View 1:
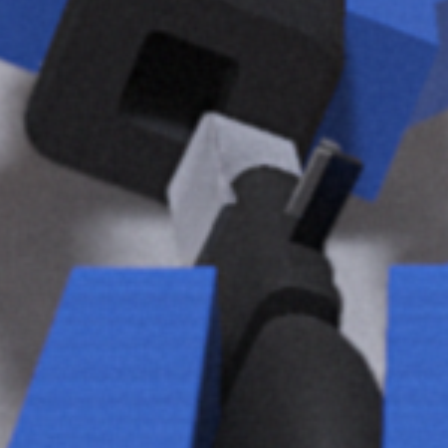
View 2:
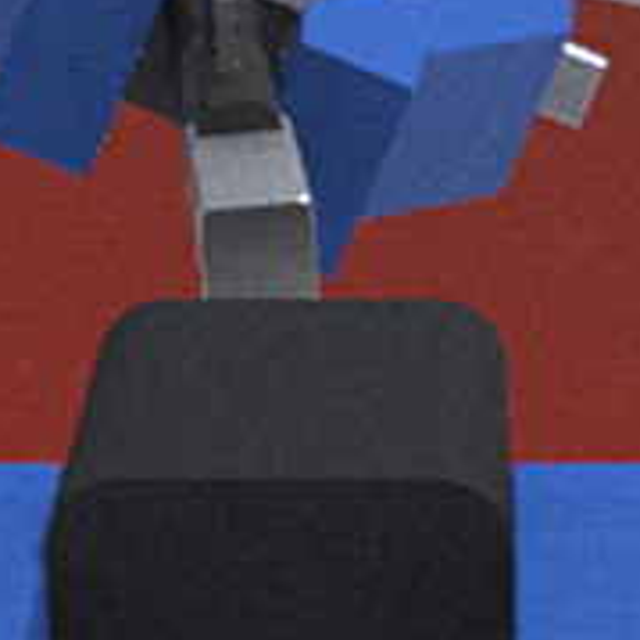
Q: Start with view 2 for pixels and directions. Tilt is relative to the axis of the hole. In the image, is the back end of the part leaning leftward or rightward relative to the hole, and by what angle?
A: Leftward, 9°
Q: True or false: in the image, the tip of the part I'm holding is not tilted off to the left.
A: True
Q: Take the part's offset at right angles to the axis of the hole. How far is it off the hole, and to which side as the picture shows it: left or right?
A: 5.2 mm to the left
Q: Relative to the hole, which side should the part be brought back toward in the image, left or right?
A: Right
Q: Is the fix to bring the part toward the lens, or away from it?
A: Away from the lens, 2.6 mm.
